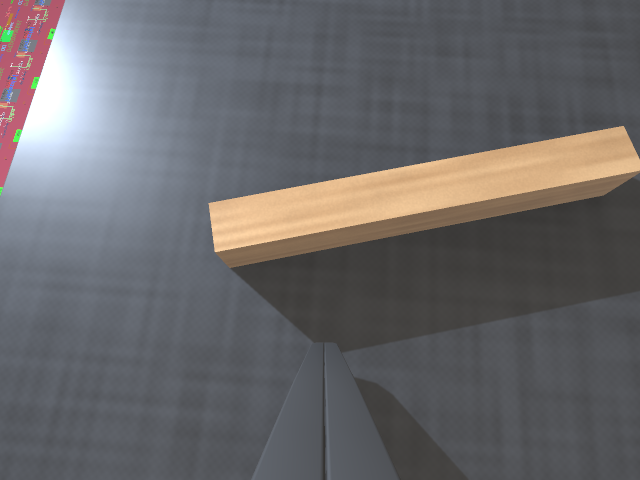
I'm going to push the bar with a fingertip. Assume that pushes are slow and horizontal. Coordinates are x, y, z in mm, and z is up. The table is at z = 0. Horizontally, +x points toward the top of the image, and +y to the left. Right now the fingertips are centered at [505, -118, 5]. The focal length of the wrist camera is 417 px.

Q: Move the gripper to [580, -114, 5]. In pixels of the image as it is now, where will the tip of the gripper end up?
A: [313, 140]

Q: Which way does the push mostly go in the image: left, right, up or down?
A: up

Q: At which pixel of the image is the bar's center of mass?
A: [421, 198]

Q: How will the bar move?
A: It slides, and turns clockwise by about 30° (seen from above).

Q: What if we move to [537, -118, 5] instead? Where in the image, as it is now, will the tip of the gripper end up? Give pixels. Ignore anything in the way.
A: [323, 254]
